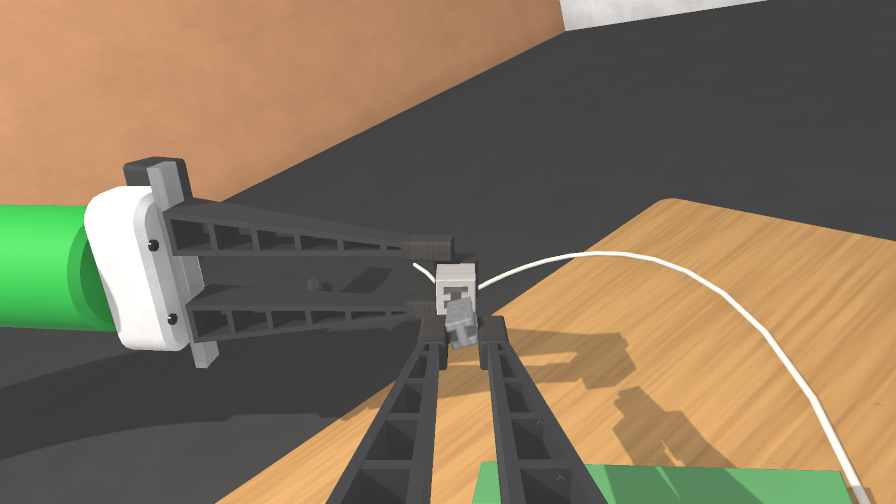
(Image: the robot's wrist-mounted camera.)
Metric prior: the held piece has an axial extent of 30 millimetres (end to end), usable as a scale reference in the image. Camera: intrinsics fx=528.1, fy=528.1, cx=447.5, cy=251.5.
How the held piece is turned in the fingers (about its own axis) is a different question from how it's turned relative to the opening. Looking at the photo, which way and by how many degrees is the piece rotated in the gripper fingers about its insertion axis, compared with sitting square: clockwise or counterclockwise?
counterclockwise, 16°

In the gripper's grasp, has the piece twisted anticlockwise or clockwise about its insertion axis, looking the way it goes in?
Anticlockwise

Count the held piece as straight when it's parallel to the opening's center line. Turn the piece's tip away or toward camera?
toward

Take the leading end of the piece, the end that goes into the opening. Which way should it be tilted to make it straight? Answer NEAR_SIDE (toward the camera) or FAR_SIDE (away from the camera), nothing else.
NEAR_SIDE

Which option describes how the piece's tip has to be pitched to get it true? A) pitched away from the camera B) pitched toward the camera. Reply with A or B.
B

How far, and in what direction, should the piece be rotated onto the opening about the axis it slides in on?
16 degrees clockwise

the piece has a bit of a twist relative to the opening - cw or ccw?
ccw

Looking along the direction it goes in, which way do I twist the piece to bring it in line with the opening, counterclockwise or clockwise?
Twist it 16° clockwise.

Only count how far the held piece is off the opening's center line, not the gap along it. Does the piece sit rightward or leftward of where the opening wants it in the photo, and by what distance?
Rightward, 2.4 mm

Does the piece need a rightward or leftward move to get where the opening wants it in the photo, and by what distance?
Leftward, 2.4 mm
